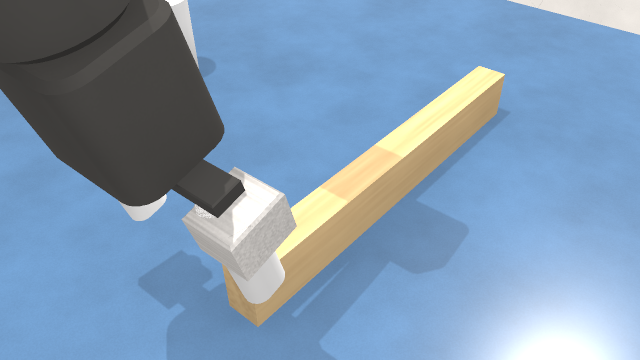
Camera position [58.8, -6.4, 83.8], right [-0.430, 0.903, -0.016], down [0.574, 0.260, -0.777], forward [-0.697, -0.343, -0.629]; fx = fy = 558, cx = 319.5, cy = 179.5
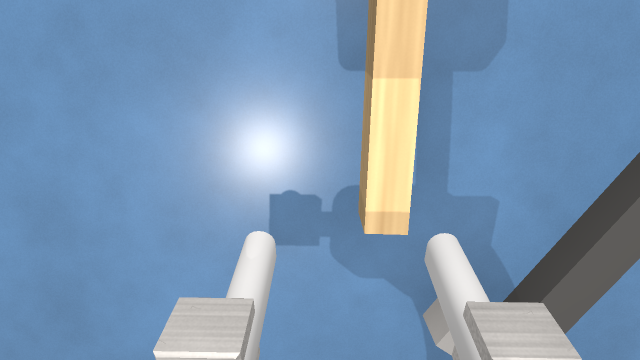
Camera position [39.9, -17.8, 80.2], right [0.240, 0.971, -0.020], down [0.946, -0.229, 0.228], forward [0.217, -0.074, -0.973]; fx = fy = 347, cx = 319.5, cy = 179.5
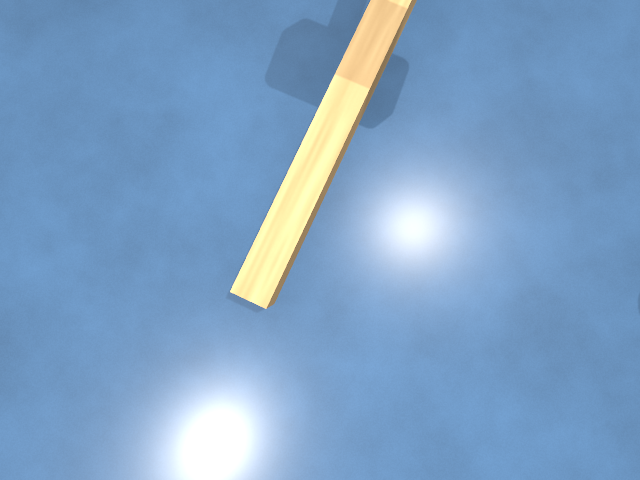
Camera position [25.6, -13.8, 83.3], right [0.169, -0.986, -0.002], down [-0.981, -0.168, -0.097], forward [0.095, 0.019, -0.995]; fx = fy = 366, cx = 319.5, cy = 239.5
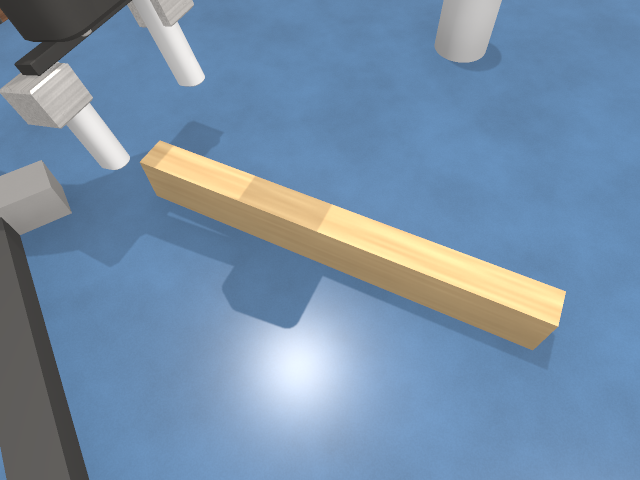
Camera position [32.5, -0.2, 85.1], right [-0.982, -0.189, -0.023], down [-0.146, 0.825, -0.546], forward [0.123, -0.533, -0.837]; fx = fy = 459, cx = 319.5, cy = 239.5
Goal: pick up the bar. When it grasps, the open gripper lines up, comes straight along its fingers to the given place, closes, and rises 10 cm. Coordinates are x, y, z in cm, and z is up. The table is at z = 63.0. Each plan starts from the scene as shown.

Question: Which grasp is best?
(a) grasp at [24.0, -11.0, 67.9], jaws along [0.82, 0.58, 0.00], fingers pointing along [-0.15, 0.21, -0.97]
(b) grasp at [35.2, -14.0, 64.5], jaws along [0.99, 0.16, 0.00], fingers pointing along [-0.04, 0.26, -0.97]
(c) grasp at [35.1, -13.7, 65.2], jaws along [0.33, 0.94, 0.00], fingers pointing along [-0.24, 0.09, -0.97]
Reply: (c)

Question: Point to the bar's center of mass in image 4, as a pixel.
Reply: [330, 236]

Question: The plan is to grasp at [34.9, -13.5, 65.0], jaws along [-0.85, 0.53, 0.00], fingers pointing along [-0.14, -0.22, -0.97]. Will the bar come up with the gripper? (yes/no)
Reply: no
